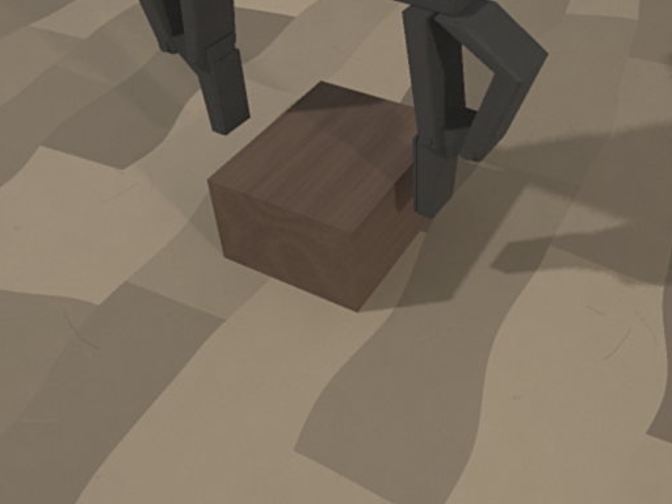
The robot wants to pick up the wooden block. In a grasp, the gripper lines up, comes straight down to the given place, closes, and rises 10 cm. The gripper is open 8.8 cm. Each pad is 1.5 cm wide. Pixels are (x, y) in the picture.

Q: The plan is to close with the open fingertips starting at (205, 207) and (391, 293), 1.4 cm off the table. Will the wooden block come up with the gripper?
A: Yes.
